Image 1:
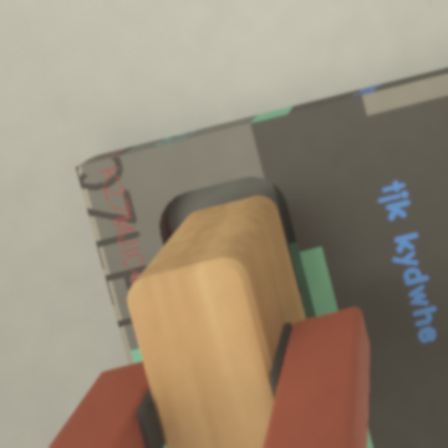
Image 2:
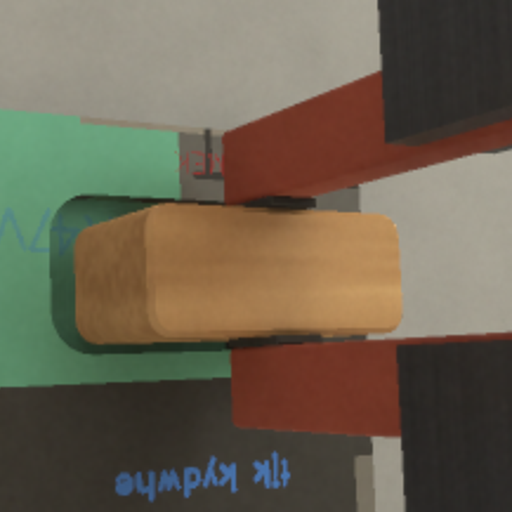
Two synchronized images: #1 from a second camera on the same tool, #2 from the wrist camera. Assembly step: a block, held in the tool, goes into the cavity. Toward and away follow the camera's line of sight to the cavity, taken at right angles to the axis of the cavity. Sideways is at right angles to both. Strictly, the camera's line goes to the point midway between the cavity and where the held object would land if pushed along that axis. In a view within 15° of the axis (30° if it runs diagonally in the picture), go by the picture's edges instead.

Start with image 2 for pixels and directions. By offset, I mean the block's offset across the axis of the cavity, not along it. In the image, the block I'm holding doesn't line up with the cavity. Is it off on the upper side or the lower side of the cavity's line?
lower
